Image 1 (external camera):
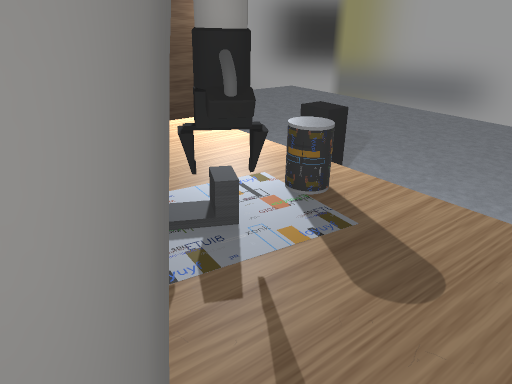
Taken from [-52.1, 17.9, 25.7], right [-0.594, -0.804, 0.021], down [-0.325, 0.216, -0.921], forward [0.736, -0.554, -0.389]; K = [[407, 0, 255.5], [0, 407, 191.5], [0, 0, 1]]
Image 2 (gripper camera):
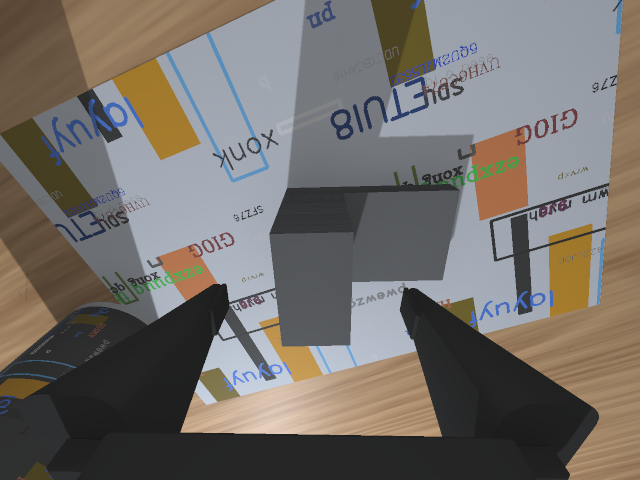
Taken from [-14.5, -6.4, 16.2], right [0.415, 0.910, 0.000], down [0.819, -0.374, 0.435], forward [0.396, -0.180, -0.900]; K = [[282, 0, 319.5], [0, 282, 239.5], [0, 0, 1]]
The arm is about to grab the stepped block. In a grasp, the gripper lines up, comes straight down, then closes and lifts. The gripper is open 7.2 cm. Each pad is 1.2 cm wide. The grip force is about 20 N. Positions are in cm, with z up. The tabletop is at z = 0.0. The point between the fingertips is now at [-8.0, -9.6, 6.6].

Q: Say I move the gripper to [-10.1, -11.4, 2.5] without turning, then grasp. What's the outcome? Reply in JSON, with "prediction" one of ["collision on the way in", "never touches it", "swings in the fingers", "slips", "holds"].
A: {"prediction": "collision on the way in"}

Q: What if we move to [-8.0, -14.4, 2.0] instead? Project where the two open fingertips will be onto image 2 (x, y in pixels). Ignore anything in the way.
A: [181, 275] and [302, 278]

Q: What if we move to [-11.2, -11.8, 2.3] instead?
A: [183, 214] and [321, 217]
